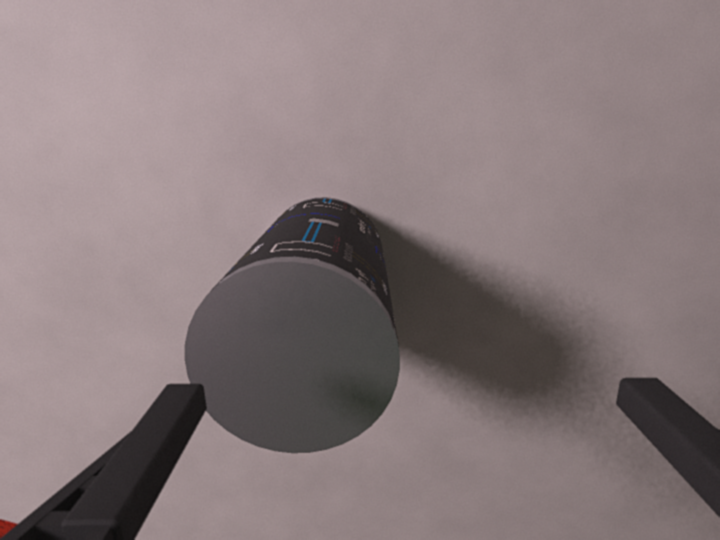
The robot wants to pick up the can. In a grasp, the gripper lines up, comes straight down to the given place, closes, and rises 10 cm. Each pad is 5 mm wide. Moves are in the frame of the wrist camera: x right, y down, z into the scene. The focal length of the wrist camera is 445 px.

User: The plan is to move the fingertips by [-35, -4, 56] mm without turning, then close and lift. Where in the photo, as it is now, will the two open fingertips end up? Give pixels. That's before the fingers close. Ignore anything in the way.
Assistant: [164, 340] and [427, 337]

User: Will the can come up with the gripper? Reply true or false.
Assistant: true

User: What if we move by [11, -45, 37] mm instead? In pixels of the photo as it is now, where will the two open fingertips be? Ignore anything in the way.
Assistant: [281, 219] and [584, 214]

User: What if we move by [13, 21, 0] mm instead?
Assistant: [260, 489] and [671, 485]
